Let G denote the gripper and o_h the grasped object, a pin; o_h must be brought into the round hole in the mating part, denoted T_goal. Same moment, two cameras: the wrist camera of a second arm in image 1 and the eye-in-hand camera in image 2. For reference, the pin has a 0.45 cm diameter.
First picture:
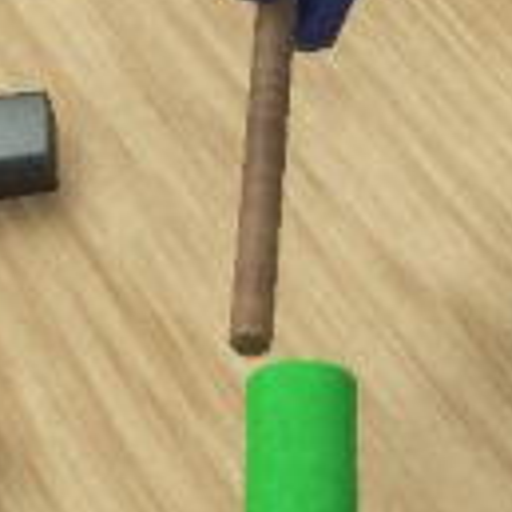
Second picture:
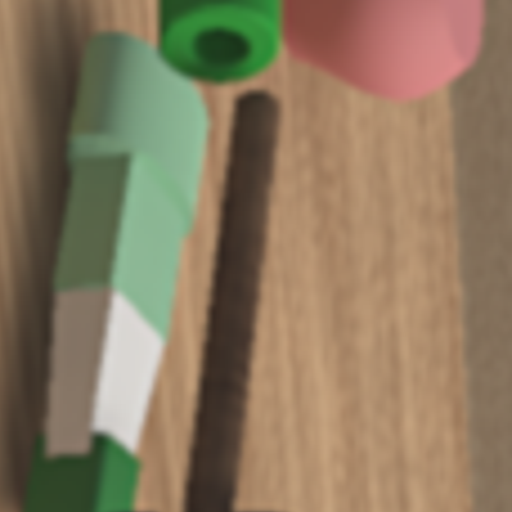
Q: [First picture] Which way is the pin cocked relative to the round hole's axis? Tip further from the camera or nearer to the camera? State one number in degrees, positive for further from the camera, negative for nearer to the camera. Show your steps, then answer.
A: Tip at [249, 351]
30 mm back along its center line: [268, 105]
If it were straight, that would be at [251, 86]
The difference has a component of 16.8 px further from the camera
At about 5.55 px/mm, that's 16.8 / 5.55 = 3.0 mm
Its tail end leans asin(3.0 / 30) = 6° that way, so its tip points nearer to the camera
Answer: -6

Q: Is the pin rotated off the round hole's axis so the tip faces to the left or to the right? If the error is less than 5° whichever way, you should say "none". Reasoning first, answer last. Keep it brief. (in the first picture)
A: Tip at [249, 351]
30 mm back along its center line: [268, 105]
If it were straight, that would be at [251, 86]
The difference has a component of 16.5 px to the right
At about 9.35 px/mm, that's 16.5 / 9.35 = 1.8 mm
Its tail end leans asin(1.8 / 30) = 3° that way, so its tip points to the left
Answer: none

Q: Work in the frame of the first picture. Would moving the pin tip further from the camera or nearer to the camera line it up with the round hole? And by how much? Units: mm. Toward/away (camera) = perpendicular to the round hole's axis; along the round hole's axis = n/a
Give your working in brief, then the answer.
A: The first picture: tip at [249, 351], round hole at [301, 380]
The second picture: tip at [258, 98], round hole at [218, 49]
Let g be the gap along the axis, d the offset away from the first picture's camera, and s the offset to the right in the first picture
s ≈ -5.2 mm
In the first picture it looks 2.9 mm out along the axis: 0.92 g - 0.39 d - 0.01 s = 2.9
In the second picture it looks 3.6 mm across the axis (right is positive): -0.89 d - 0.46 s = 3.6
Solving: g = 2.5 mm, d = -1.4 mm
Answer: Further, 1.4 mm

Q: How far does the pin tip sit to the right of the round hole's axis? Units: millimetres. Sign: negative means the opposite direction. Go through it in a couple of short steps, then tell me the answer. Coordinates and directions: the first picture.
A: Tip at [249, 351], round hole at [301, 380]
Gap along the axis ≈ 2.5 mm
Pushed straight in, it lands at [249, 374]
Its miss has a component of 51.9 px to the left
Scale that way ≈ 9.94 px/mm
Offset = 51.9 / 9.94 = 5.2 mm
Answer: -5.2
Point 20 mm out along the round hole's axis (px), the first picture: [301, 200]
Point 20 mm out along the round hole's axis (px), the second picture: [220, 243]
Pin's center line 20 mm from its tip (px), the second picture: [235, 289]
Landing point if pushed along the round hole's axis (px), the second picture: [258, 76]
